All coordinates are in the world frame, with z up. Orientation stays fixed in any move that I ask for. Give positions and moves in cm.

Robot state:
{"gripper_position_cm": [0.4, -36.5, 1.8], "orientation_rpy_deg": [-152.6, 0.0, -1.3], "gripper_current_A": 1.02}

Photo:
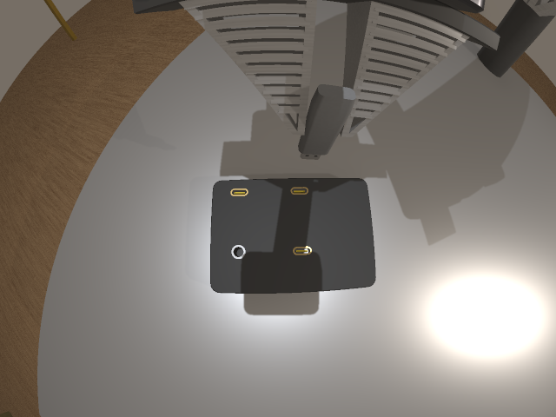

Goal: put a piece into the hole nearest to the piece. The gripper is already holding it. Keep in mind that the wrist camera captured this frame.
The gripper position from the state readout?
[0.4, -36.5, 1.8]

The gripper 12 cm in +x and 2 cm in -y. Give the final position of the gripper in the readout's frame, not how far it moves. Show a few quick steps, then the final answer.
Now at [0.4, -36.5, 1.8]
Move by [12.0, -2.0, 0.0]
x: 0.4 + 12.0 = 12.4
y: -36.5 - 2.0 = -38.5
z: 1.8 + 0.0 = 1.8
So: [12.4, -38.5, 1.8]
